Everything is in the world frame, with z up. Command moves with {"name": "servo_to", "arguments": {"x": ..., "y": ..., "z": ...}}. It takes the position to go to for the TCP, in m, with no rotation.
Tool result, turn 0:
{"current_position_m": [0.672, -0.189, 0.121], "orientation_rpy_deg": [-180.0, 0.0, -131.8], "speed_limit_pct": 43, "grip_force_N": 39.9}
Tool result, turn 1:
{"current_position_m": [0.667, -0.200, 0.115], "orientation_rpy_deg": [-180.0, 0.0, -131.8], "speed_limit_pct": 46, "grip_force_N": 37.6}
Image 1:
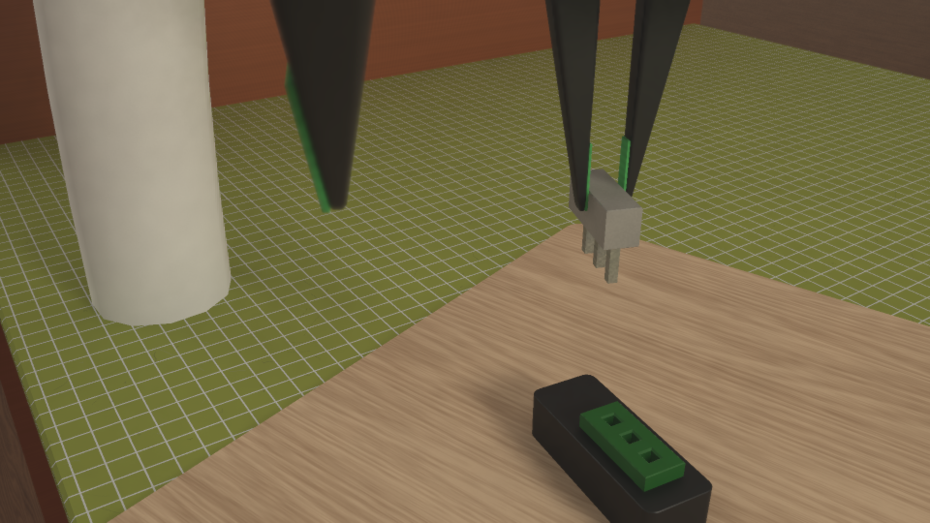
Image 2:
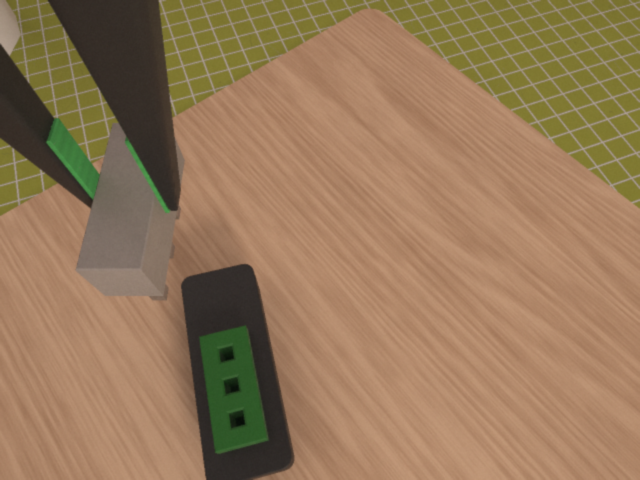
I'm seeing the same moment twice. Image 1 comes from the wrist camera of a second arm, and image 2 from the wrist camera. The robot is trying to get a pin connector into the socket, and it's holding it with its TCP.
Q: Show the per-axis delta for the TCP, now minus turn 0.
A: [-0.005, -0.011, -0.006]
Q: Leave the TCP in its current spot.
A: {"name": "servo_to", "arguments": {"x": 0.667, "y": -0.200, "z": 0.115}}
